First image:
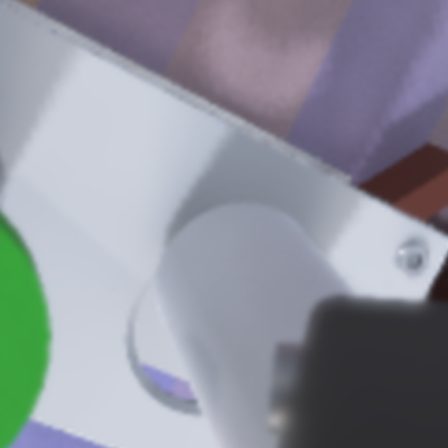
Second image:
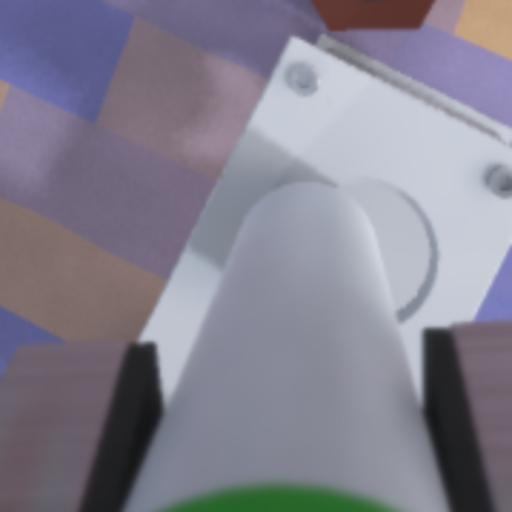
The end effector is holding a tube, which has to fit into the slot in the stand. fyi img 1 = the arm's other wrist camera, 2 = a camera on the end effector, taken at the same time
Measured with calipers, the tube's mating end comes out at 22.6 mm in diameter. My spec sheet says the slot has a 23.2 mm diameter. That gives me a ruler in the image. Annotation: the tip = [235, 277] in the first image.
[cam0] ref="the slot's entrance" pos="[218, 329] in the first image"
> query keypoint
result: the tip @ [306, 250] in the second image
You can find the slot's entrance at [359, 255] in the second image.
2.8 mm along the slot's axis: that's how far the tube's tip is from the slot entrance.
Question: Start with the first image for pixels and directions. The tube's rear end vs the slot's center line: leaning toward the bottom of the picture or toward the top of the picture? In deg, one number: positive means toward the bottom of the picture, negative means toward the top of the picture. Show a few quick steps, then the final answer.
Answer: Tip at [235, 277]
10 mm back along its center line: [254, 308]
If it were straight, that would be at [254, 299]
The difference has a component of 8.3 px toward the bottom of the picture
At about 7.37 px/mm, that's 8.3 / 7.37 = 1.1 mm
Its rear end leans asin(1.1 / 10) = 6° that way, so its tip points toward the top of the picture
=> +6

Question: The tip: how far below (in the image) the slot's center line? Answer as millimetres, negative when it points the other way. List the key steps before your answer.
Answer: Tip at [235, 277], slot at [218, 329]
Gap along the axis ≈ 2.8 mm
Pushed straight in, it lands at [230, 271]
Its miss has a component of 56.3 px toward the top of the picture
Scale that way ≈ 6.8 px/mm
Offset = 56.3 / 6.8 = 8.3 mm
=> -8.3

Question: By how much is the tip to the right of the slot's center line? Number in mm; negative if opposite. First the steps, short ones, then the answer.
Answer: Tip at [235, 277], slot at [218, 329]
Gap along the axis ≈ 2.8 mm
Pushed straight in, it lands at [230, 271]
Its miss has a component of 13.4 px to the right
Scale that way ≈ 7.02 px/mm
Offset = 13.4 / 7.02 = 1.9 mm
=> +1.9
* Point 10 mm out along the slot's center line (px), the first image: [235, 354]
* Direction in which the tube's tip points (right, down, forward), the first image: [-0.36, -0.27, 0.89]
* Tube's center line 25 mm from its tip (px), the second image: [303, 300]
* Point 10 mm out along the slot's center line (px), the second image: [355, 273]
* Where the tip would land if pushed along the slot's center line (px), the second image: [308, 246]
